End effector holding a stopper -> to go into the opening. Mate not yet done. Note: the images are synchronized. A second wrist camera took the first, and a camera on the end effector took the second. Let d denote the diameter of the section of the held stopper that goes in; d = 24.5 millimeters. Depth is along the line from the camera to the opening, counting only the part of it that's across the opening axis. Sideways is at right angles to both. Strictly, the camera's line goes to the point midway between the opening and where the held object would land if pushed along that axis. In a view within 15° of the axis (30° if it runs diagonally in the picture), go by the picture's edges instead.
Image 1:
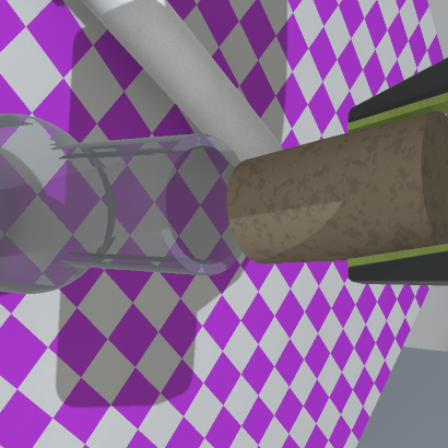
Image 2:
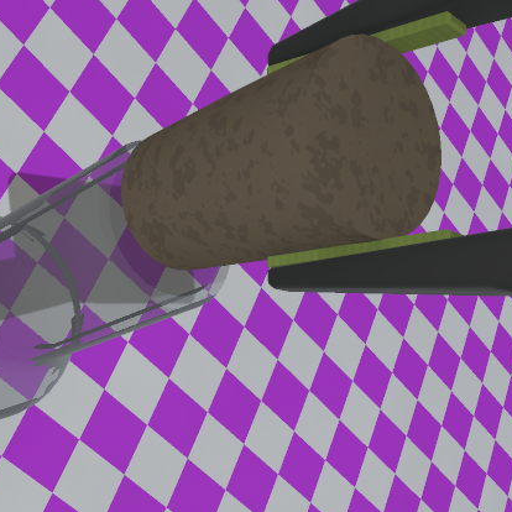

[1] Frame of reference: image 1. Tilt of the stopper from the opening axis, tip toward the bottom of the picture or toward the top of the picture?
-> Down

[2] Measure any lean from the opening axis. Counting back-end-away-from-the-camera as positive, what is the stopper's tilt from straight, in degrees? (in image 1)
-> 6 degrees

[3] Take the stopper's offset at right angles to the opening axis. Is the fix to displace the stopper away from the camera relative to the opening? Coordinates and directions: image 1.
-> No
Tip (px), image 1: [257, 212]
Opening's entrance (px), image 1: [208, 206]
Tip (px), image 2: [178, 201]
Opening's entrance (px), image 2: [168, 224]
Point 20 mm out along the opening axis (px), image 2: [249, 186]
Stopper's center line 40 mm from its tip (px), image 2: [361, 143]
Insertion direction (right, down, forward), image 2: [-0.69, 0.14, 0.71]
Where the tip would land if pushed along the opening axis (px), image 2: [143, 219]
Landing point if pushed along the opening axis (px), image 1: [225, 212]

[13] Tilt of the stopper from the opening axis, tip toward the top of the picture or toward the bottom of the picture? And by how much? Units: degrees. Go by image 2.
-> Up, 5 degrees

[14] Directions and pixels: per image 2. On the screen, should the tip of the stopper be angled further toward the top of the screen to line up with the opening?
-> No
